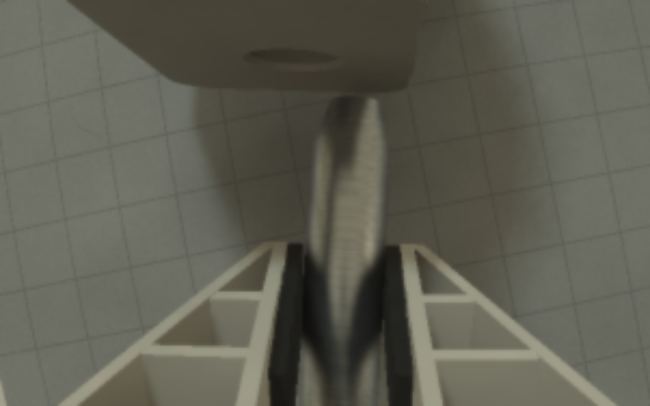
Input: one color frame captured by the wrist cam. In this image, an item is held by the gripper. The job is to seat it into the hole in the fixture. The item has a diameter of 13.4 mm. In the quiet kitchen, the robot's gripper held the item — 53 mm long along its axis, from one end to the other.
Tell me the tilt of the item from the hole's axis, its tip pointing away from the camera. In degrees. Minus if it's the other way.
+1
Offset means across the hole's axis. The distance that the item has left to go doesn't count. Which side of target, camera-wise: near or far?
Far.
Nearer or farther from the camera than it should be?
farther
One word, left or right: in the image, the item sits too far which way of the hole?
right
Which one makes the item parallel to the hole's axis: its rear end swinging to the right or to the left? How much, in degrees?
1 degree right
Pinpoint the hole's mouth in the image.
(293, 60)
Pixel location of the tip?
(355, 101)
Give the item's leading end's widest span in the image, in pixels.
50
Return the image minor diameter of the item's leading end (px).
10
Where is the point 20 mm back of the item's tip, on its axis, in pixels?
(347, 220)
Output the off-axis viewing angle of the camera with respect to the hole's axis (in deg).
78
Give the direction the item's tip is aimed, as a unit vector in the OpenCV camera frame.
[0.05, -1.00, 0.04]
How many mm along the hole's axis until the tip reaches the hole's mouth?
4.6 mm
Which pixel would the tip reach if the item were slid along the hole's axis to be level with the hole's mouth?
(357, 74)
